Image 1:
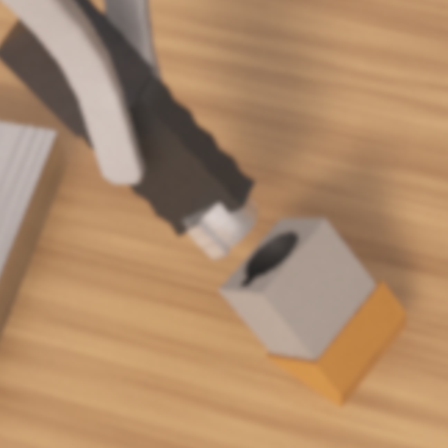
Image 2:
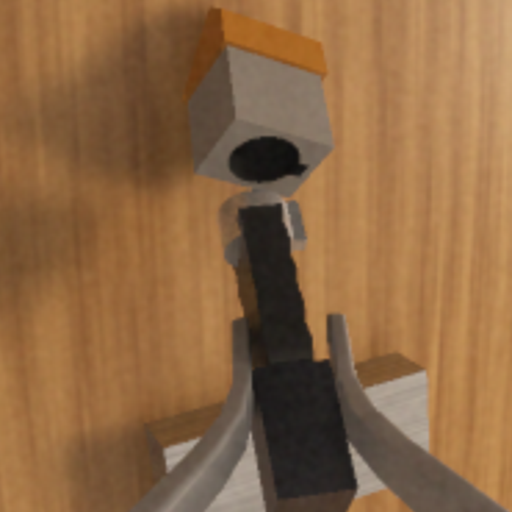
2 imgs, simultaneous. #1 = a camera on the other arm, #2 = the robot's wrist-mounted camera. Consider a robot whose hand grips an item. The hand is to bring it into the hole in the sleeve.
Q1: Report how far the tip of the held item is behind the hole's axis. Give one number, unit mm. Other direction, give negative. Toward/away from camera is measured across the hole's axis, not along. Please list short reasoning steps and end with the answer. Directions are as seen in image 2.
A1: Image 2: leading end at (251, 209), hole at (264, 160)
Image 1: leading end at (234, 229), hole at (271, 254)
Let g be the gap along the axis, d the offset away from image 2's camera, and s the offset to the right in image 2
s ≈ -3.5 mm
In image 2 it looks 8.5 mm out along the axis: 0.77 g + 0.63 d + 0.01 s = 8.5
In image 1 it looks -2.5 mm across the axis (right is positive): -0.84 d - 0.54 s = -2.5
Solving: g = 6.8 mm, d = 5.2 mm
So: 5.2
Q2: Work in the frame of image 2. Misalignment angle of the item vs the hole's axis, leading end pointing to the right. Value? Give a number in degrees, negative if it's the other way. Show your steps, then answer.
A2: Leading end at (251, 209)
50 mm back along its center line: (304, 469)
If it were straight, that would be at (283, 468)
The difference has a component of 20.1 px to the right
At about 6.37 px/mm, that's 20.1 / 6.37 = 3.2 mm
Its rear end leans asin(3.2 / 50) = 4° that way, so its leading end points to the left
So: -4
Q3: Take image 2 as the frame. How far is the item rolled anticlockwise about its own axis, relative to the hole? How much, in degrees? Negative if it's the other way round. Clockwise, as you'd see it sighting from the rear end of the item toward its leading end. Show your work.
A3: Across its leading end, its midline runs from (212, 213) to (289, 206)
Matched to the hole, that would run from (216, 203) to (284, 215)
So it's rolled about 25° anticlockwise
So: 25
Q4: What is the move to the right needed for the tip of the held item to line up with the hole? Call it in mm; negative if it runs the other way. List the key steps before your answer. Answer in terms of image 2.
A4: Leading end at (251, 209), hole at (264, 160)
Gap along the axis ≈ 6.8 mm
Pushed straight in, it lands at (247, 180)
Its miss has a component of 19.1 px to the left
Scale that way ≈ 5.48 px/mm
Offset = 19.1 / 5.48 = 3.5 mm
So: 3.5
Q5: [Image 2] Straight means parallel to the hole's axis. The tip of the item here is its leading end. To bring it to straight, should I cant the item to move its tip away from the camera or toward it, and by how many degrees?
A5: Tip away from the camera, 3°
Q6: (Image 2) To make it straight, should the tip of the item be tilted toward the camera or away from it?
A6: The tip should be tilted 3° away from the camera.
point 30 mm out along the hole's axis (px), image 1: (178, 139)
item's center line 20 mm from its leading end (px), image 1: (167, 158)
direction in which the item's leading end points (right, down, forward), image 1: [0.61, 0.67, 0.41]
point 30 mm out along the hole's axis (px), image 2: (283, 301)
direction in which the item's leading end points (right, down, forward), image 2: [-0.17, -0.87, 0.46]
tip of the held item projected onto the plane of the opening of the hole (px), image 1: (254, 253)
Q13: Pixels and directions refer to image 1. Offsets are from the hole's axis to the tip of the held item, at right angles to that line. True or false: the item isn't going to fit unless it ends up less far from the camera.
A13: True
